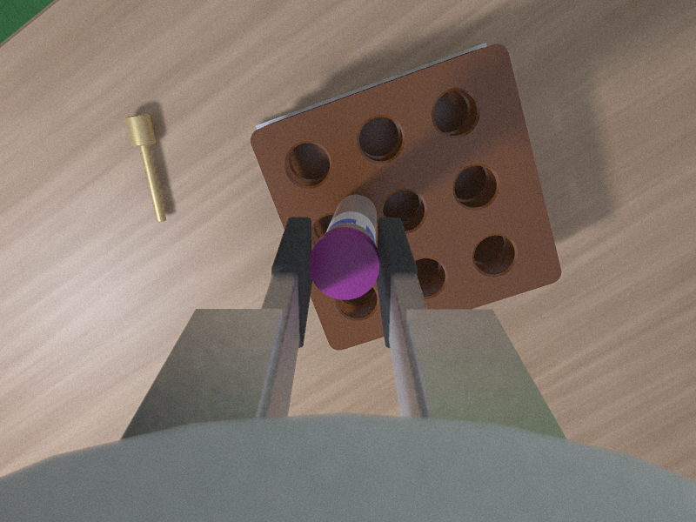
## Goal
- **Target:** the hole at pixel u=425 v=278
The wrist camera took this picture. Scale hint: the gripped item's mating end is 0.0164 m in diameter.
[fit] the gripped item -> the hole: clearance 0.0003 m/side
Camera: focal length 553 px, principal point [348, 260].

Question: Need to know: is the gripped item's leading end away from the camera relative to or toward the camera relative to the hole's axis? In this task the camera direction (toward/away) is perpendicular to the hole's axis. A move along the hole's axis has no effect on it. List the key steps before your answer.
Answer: Tip at [356, 214], hole at [425, 278]
Gap along the axis ≈ 2.7 mm
Pushed straight in, it lands at [356, 213]
Its miss has a component of 82.4 px toward the camera
Scale that way ≈ 2.33 px/mm
Offset = 82.4 / 2.33 = 35.4 mm
=> toward
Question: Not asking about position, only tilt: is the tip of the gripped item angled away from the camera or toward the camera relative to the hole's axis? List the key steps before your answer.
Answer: Tip at [356, 214]
50 mm back along its center line: [348, 247]
If it were straight, that would be at [359, 248]
The difference has a component of 4.9 px toward the camera
At about 3.09 px/mm, that's 4.9 / 3.09 = 1.6 mm
Its rear end leans asin(1.6 / 50) = 2° that way, so its tip points away from the camera
=> away
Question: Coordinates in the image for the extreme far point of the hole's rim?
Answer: [430, 296]
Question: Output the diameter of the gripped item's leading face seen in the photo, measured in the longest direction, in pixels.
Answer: 37 px
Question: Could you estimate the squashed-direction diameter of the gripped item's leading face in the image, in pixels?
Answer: 36 px
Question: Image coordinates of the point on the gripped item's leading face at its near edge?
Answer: [350, 196]
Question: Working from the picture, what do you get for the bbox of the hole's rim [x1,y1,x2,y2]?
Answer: [405, 258, 445, 297]
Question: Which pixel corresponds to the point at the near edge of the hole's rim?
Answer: [420, 259]
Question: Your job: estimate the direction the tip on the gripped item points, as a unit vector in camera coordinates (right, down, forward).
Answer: [0.06, -0.28, 0.96]
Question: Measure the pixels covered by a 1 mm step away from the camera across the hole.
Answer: 2.2
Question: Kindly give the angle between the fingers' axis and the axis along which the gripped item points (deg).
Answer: 6 degrees
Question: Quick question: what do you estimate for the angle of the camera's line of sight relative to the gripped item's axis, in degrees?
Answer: 12 degrees
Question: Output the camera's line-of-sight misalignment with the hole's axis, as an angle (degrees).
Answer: 21 degrees
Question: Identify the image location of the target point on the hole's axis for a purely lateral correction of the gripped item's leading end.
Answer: [426, 280]
